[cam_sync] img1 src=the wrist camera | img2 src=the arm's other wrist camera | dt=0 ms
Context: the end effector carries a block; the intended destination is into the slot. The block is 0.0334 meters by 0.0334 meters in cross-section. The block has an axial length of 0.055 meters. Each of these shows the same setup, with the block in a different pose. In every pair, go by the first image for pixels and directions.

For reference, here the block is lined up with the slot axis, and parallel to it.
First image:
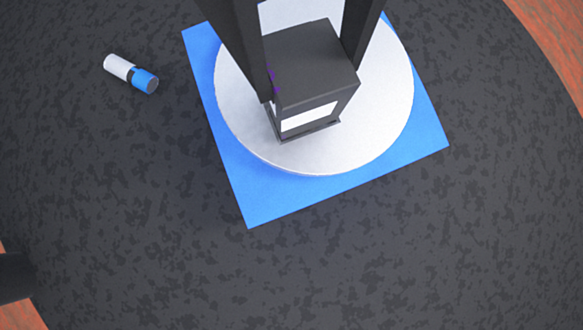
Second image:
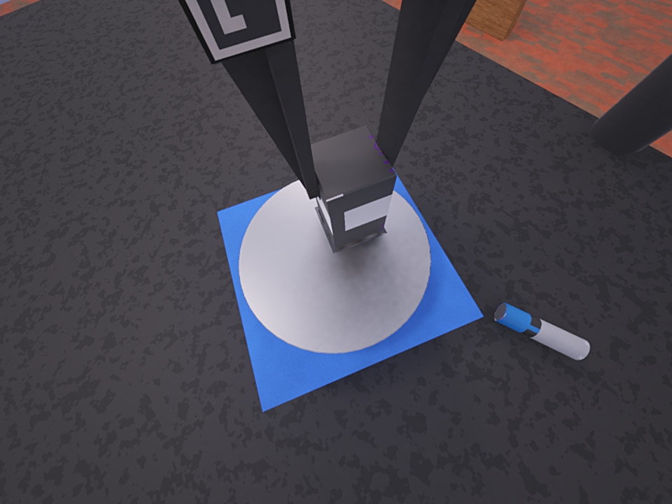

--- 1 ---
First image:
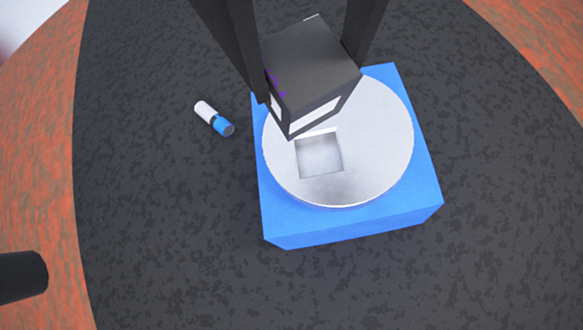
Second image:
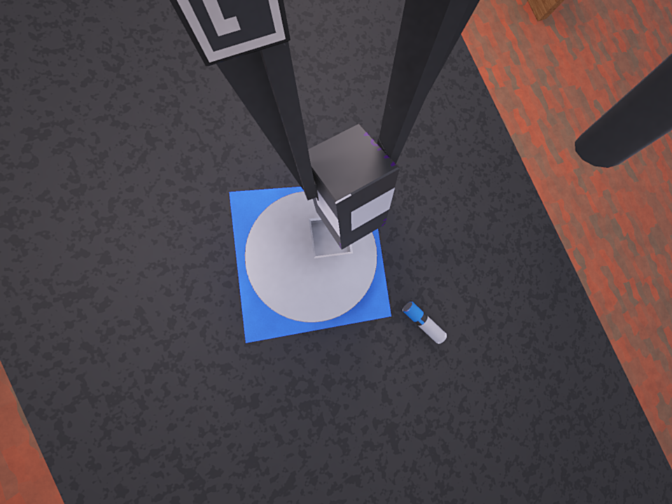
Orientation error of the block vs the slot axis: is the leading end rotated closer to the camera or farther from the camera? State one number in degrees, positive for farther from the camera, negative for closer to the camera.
19
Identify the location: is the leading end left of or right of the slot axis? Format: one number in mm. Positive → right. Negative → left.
-2.6
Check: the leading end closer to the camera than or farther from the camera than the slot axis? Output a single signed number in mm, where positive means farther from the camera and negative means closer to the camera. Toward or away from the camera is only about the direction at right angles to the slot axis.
-0.4
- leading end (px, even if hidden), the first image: (298, 102)
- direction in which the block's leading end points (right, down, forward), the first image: [-0.04, 0.11, 0.99]

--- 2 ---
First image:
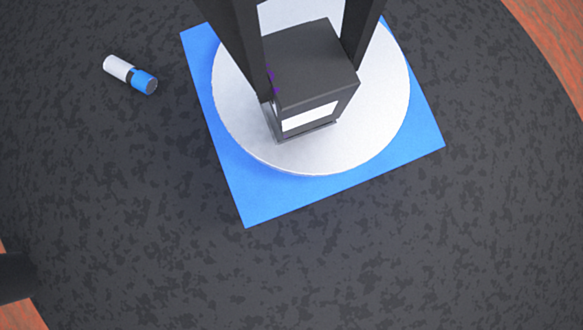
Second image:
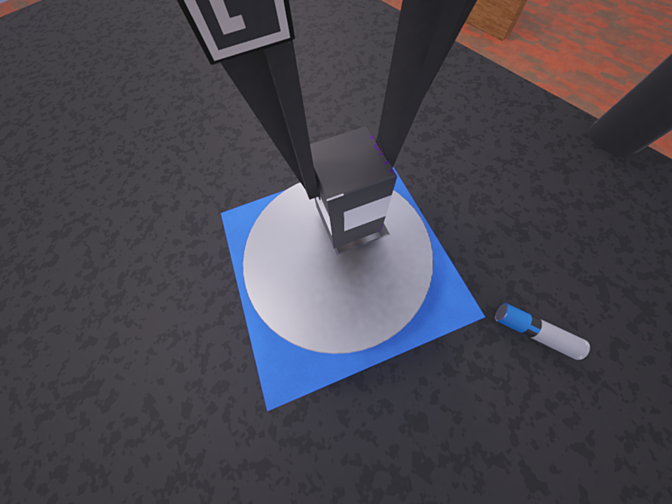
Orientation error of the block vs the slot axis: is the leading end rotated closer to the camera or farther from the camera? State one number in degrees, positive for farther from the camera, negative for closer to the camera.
1
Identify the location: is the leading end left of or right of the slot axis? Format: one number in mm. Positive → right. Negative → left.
3.0
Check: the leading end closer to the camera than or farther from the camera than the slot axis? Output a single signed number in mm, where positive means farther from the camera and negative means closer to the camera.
0.7
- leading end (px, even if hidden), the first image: (300, 102)
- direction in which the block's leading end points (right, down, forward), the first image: [-0.02, 0.10, 0.99]

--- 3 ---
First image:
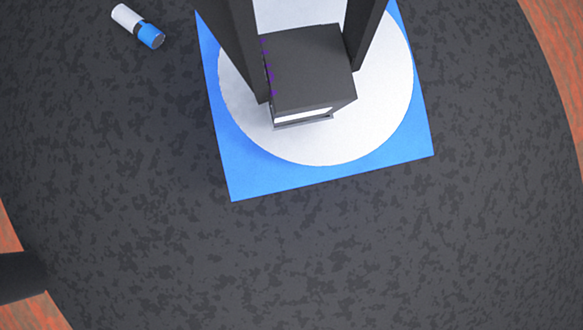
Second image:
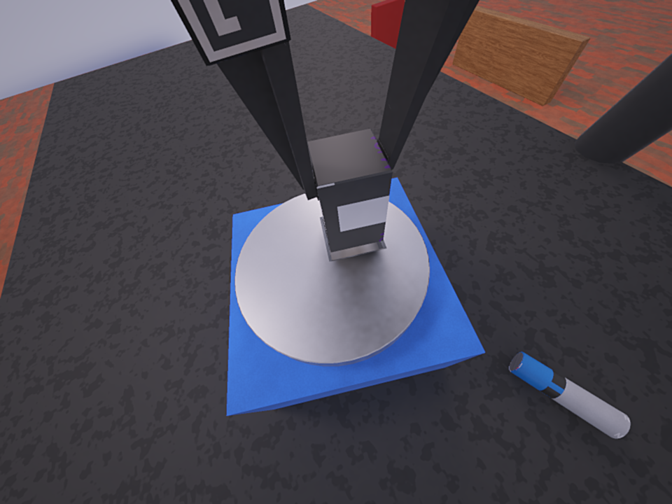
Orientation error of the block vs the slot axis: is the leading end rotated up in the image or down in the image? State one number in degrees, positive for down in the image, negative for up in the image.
0
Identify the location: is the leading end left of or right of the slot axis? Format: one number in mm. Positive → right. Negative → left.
0.0
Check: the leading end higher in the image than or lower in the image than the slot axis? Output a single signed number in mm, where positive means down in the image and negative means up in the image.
-0.1
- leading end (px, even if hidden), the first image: (297, 91)
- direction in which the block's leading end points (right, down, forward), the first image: [-0.07, -0.06, 1.00]
